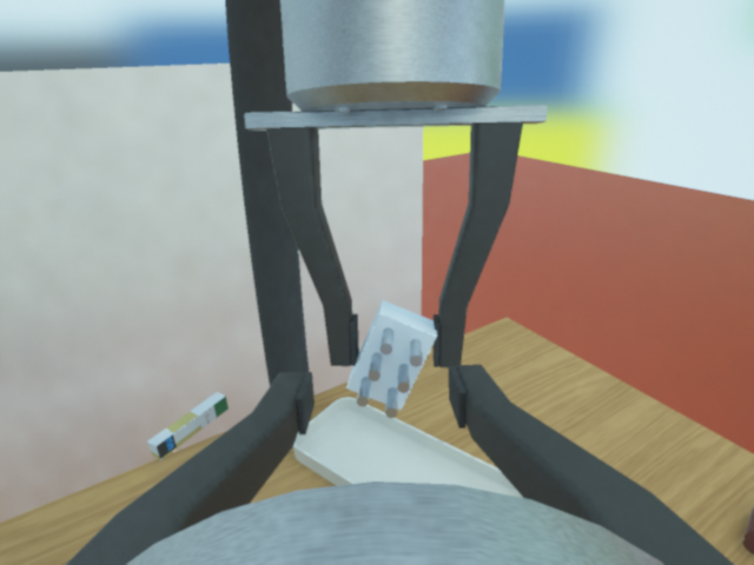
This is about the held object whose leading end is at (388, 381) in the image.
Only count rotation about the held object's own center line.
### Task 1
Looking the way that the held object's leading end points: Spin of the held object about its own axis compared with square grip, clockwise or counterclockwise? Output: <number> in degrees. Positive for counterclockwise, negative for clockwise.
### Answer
+23.2

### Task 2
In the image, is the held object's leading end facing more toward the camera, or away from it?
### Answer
Toward

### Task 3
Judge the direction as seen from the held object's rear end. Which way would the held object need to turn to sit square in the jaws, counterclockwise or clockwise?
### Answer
Clockwise

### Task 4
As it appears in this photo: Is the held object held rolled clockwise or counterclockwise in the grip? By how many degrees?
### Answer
Clockwise, 23.2°

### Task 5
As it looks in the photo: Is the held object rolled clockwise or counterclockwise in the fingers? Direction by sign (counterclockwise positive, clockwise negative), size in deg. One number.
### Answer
-23.2
